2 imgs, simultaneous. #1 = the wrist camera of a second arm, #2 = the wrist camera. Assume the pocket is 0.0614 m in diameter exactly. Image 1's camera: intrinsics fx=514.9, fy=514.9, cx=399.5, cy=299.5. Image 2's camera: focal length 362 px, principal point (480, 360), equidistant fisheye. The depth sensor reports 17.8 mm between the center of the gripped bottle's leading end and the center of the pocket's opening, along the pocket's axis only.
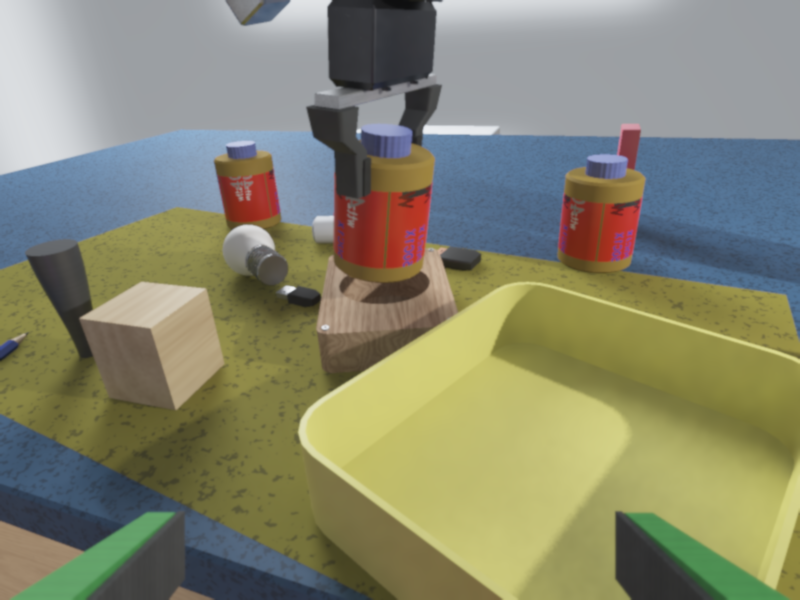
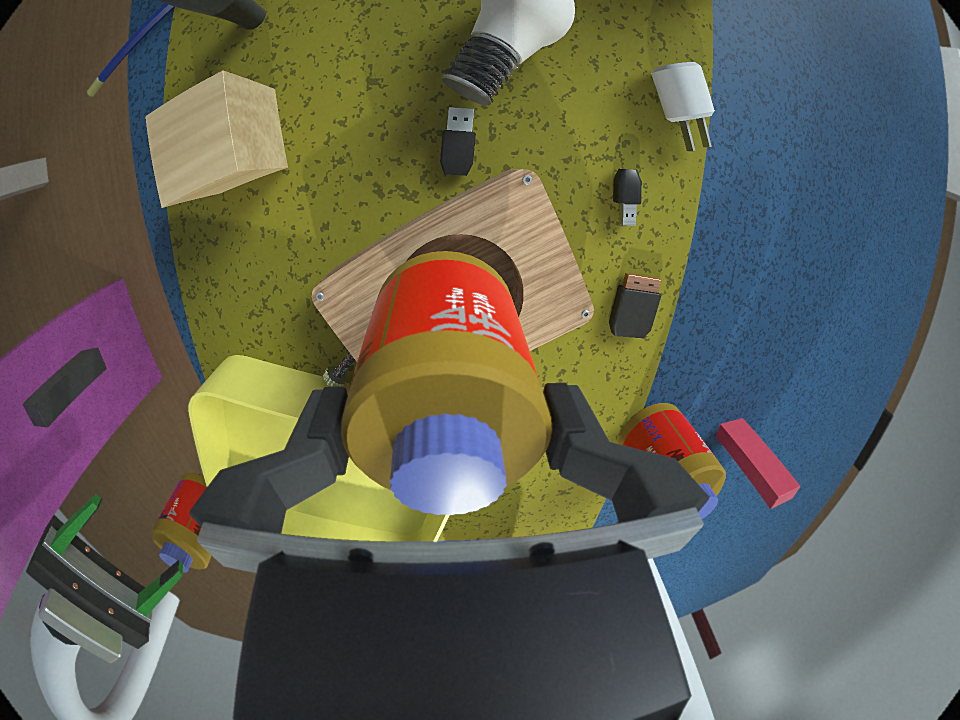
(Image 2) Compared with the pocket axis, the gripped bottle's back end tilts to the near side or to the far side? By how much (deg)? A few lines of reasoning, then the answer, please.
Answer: Leading end at (444, 313)
50 mm back along its center line: (445, 394)
If it were straight, that would be at (445, 377)
The difference has a component of 18.0 px to the far side
At about 2.69 px/mm, that's 18.0 / 2.69 = 6.7 mm
Its back end leans asin(6.7 / 50) = 8° that way, so its leading end points to the near side
=> 8° to the far side
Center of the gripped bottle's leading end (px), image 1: (378, 262)
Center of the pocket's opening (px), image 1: (384, 282)
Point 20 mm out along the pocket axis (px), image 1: (382, 255)
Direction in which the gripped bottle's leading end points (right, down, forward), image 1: [-0.08, 0.86, 0.51]
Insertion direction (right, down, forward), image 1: [0.04, 0.89, 0.46]
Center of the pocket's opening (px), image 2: (459, 298)
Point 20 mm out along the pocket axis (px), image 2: (461, 314)
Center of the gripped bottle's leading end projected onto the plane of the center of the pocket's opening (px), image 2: (444, 299)
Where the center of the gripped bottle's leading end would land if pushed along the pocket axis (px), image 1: (380, 287)
